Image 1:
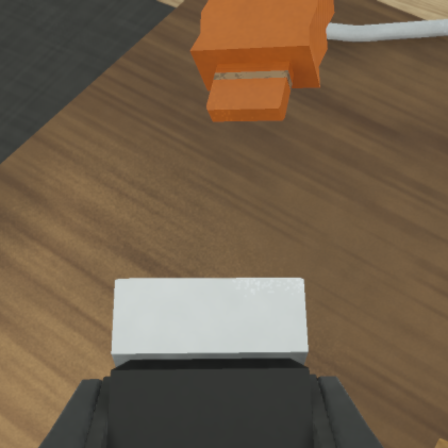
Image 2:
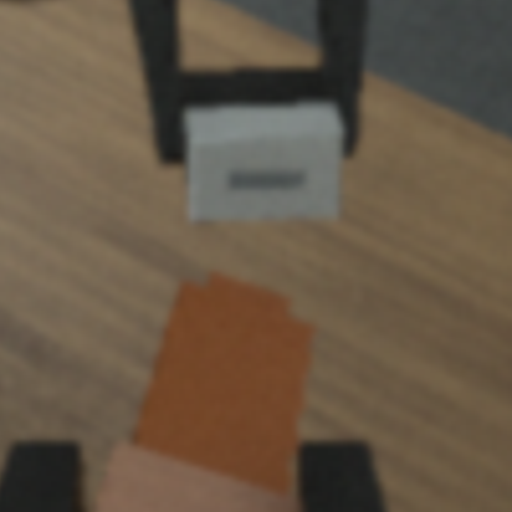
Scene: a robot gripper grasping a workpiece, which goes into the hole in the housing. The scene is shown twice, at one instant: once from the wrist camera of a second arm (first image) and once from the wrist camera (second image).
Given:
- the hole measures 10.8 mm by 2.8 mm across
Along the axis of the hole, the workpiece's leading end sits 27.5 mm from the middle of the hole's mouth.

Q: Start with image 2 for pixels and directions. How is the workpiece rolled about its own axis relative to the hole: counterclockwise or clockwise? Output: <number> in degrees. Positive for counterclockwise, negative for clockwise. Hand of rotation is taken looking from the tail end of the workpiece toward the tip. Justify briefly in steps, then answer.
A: Across its tip, its midline runs from (210, 278) to (286, 304)
Matched to the hole, that would run from (208, 288) to (288, 295)
So it's rolled about 17° clockwise
So: -17
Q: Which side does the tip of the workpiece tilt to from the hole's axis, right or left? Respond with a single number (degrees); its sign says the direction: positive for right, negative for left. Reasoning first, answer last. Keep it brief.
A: Tip at (248, 291)
30 mm back along its center line: (213, 443)
If it were straight, that would be at (272, 444)
The difference has a component of 57.7 px left
At about 9.17 px/mm, that's 57.7 / 9.17 = 6.3 mm
Its tail end leans asin(6.3 / 30) = 12° that way, so its tip points right
So: 12
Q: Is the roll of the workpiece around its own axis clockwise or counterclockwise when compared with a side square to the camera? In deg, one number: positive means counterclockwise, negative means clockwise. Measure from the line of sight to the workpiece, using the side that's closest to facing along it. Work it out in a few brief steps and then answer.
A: Across its tip, its midline runs from (210, 278) to (286, 304)
Square to the camera, that would run from (209, 282) to (287, 300)
So it's rolled about 7° clockwise
So: -7
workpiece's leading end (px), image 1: (244, 115)
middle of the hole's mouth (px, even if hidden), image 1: (210, 300)
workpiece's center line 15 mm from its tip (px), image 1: (264, 32)
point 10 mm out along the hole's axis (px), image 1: (209, 228)
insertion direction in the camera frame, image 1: [0.03, 0.91, -0.42]
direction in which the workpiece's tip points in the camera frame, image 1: [-0.18, 0.88, -0.43]
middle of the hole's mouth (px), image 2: (265, 180)
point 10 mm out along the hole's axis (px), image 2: (272, 217)
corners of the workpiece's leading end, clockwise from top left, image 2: (213, 270), (289, 297), (283, 312), (207, 286)
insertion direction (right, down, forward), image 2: [-0.07, -0.56, 0.82]
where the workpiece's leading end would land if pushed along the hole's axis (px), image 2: (231, 181)
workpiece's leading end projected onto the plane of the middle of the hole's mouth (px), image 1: (250, 300)
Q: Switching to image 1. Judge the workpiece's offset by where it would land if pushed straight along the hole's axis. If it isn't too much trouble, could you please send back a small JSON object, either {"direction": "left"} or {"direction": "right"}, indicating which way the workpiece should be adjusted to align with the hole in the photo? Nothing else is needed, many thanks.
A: {"direction": "left"}
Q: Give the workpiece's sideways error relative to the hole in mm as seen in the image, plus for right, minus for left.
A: +4.8 mm
